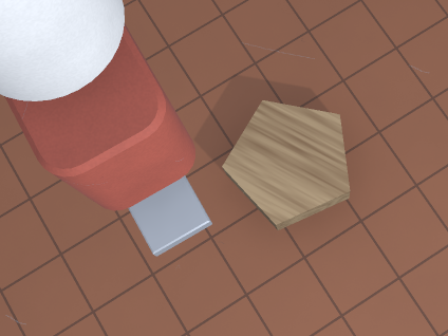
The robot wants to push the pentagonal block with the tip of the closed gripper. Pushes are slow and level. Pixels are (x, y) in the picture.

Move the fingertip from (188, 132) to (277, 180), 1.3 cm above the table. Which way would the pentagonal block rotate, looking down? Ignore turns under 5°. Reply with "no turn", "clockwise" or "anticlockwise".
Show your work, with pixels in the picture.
In the picture, it goes mostly right.
The center of mass is at (290, 162).
The push's line passes below the center of mass.
Pushing right, below the center of mass, turns it counterclockwise.
Answer: anticlockwise
